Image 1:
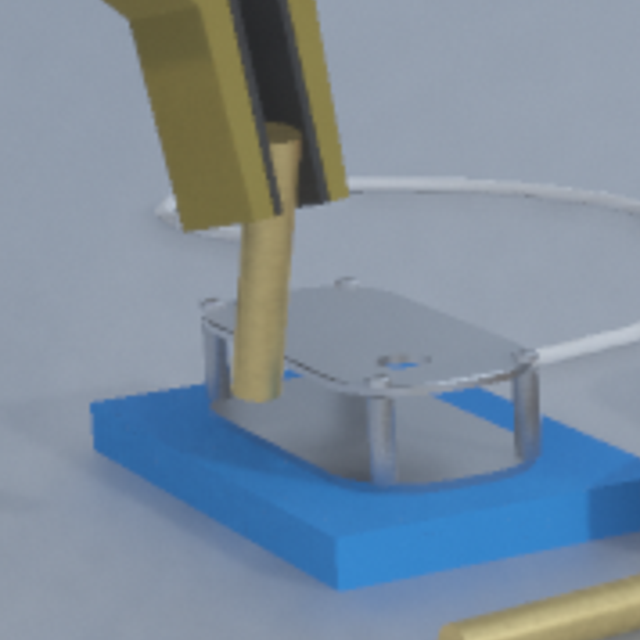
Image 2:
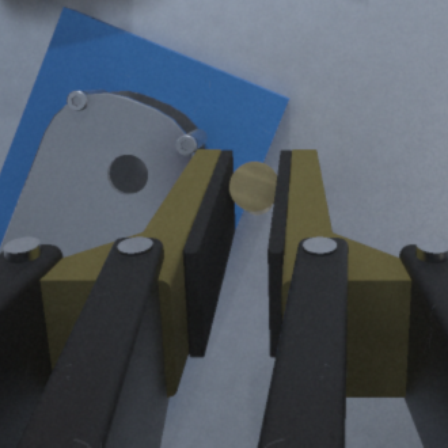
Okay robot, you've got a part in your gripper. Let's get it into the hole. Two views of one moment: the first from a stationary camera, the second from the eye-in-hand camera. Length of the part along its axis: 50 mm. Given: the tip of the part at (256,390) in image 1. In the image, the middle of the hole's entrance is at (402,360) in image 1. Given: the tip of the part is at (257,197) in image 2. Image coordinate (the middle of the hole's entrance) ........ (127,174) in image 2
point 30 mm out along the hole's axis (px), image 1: (394,203)
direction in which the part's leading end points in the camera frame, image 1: [-0.12, 0.86, 0.50]
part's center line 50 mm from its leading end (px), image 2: (254,186)
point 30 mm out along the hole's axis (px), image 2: (89,197)
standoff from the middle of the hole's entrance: 1 mm
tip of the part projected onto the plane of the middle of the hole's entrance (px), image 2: (257,196)
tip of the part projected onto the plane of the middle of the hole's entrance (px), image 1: (256,397)
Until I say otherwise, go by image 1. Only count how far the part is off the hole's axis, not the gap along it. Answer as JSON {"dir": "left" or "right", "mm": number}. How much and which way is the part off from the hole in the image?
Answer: {"dir": "left", "mm": 27}
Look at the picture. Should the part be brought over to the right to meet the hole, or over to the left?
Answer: right
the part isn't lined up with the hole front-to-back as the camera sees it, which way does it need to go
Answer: back, away from the camera
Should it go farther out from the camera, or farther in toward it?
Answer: Farther out from the camera, 21 mm.
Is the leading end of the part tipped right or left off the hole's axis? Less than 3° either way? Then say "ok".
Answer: left
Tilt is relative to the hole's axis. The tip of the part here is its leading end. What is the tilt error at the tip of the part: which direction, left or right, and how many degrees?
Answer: Left, 7°
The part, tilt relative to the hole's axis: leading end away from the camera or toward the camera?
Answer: away
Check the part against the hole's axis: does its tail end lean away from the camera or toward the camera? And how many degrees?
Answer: toward, 12°
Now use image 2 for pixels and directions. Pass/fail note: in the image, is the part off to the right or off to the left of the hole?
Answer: Off to the right
